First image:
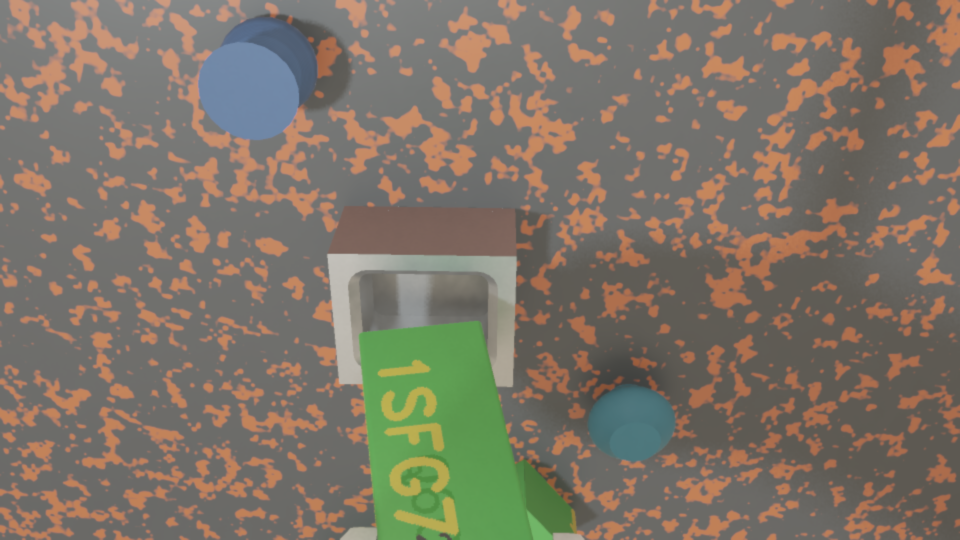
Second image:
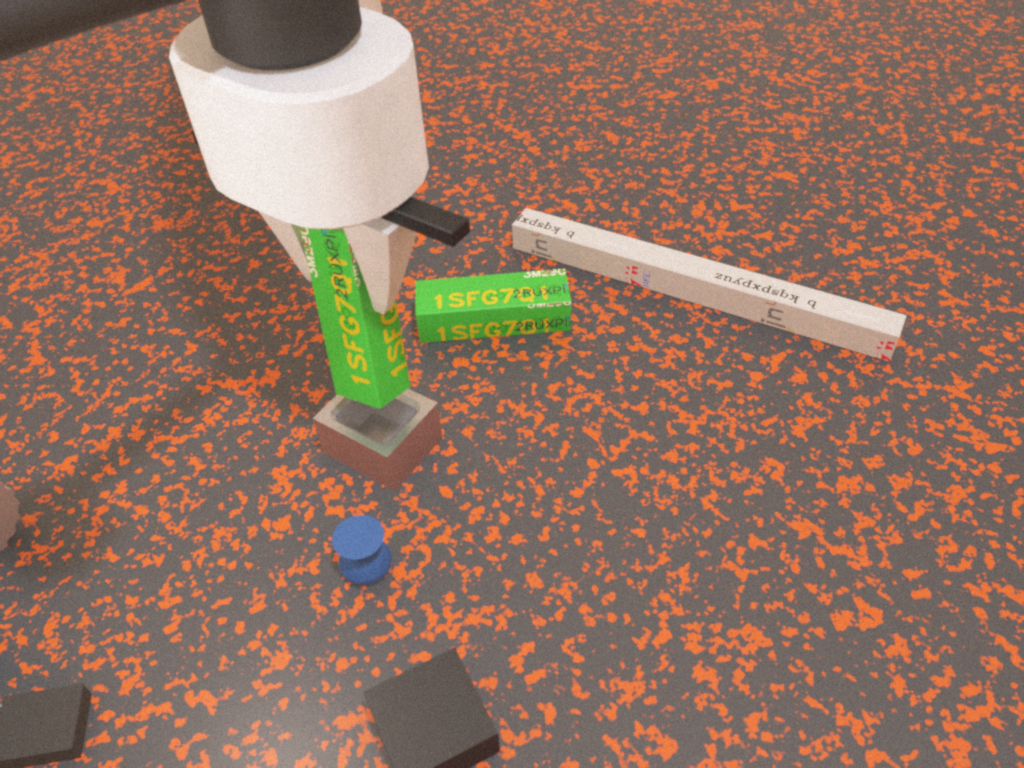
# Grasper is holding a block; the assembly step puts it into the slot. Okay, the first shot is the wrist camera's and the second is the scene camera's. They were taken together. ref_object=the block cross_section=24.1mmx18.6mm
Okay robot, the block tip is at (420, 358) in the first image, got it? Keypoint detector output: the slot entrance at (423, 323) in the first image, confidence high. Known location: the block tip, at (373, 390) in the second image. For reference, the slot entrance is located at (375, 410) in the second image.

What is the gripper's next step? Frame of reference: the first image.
Tilt the block's tail end 13° to the left and 11° nearer to the camera, pivoting on its tip. Move the block 1.5 mm nearer to the camera. Then push it straight in.
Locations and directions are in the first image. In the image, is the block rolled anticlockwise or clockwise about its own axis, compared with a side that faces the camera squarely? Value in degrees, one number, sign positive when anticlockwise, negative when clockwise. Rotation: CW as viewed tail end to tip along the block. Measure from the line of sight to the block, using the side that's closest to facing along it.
-6
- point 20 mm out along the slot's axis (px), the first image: (416, 380)
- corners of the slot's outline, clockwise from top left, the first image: (356, 278), (488, 280), (487, 365), (363, 363)
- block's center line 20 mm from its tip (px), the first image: (433, 437)
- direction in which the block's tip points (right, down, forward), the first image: [-0.17, -0.66, 0.73]
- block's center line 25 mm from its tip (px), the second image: (362, 334)
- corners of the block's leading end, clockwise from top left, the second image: (335, 394), (367, 372), (411, 386), (380, 409)
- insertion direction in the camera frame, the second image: [0.04, 0.68, 0.73]
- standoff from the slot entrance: 10.5 mm
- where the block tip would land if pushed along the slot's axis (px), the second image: (377, 407)
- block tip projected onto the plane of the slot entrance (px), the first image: (424, 329)
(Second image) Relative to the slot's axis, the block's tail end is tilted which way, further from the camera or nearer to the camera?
further
